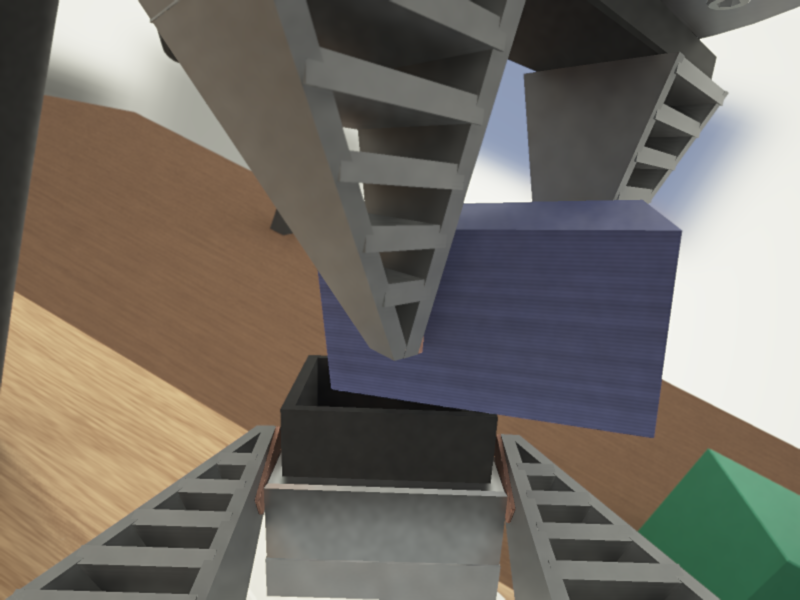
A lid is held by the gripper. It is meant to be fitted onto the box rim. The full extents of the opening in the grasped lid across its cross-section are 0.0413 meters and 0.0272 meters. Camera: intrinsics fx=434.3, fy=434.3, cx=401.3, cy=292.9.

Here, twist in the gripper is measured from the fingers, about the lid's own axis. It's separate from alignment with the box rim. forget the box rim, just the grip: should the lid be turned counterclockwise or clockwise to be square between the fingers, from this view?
clockwise

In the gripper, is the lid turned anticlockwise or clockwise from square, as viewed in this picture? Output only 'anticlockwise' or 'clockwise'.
anticlockwise

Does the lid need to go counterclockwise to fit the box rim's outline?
Yes

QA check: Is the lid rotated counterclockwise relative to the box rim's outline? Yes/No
No

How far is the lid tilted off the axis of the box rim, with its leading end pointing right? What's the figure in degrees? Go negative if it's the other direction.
+5

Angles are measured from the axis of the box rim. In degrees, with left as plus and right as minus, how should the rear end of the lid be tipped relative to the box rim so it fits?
-5°

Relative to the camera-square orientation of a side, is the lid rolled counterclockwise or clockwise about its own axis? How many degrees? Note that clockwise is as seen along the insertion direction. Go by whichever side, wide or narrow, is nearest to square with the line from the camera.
Clockwise, 10°

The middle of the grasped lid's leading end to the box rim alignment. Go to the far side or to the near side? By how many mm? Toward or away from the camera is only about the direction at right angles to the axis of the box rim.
Far side, 15 mm

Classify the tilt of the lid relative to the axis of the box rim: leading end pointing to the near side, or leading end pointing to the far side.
Far side

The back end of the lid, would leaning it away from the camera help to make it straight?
Yes
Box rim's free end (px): (390, 381)
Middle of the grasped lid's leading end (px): (490, 364)
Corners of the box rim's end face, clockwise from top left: (308, 354), (474, 361), (498, 417), (280, 409)
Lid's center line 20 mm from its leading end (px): (491, 246)
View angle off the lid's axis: 63°
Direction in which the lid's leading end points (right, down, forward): [0.06, 0.95, 0.30]
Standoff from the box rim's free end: 12 mm
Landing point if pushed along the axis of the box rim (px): (483, 428)
